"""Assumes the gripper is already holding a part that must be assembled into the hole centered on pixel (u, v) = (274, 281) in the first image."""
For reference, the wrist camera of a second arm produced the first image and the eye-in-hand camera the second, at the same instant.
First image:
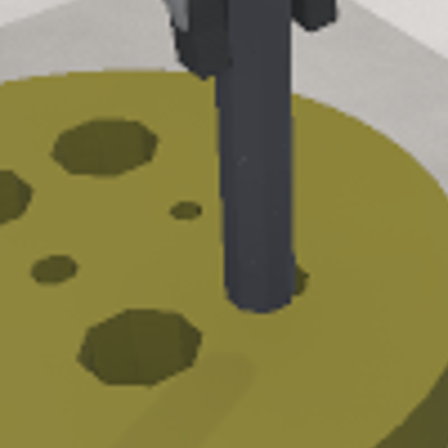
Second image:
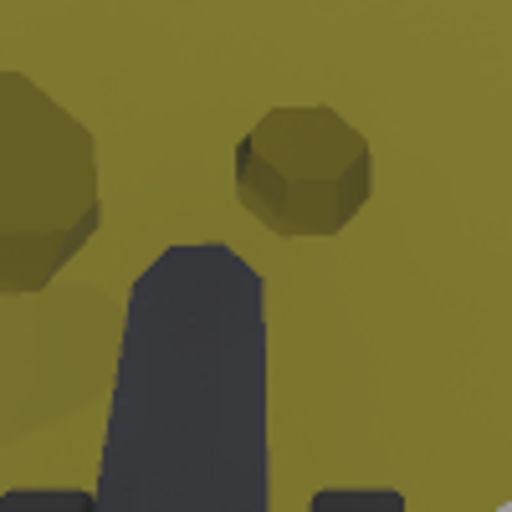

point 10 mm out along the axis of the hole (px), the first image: (270,238)
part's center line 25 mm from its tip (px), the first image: (256,172)
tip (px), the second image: (199,306)
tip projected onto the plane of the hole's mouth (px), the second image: (206,278)
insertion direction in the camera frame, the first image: [-0.03, 0.74, 0.67]
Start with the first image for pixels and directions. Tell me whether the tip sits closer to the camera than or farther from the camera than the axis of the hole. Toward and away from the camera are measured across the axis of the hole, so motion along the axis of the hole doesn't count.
closer
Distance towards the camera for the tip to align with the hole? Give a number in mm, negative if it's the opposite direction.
-13.3
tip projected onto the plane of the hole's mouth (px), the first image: (263,327)
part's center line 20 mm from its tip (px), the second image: (193,388)
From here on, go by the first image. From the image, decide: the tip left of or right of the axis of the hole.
left
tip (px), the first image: (260,293)
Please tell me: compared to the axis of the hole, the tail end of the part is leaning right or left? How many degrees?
3° right
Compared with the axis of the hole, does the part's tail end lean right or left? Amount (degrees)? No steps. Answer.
3° right
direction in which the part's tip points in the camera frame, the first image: [-0.08, 0.76, 0.64]
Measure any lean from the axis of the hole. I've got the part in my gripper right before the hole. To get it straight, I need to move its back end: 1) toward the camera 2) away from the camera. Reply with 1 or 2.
1
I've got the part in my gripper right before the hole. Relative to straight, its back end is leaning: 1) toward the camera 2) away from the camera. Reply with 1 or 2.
2
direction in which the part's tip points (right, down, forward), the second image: [-0.12, -0.24, 0.96]
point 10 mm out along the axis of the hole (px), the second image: (299,202)
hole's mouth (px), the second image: (303,172)
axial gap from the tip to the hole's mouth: 7.9 mm
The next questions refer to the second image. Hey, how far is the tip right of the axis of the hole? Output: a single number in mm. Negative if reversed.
-6.8
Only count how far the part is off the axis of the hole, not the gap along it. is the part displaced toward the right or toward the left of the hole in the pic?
toward the left
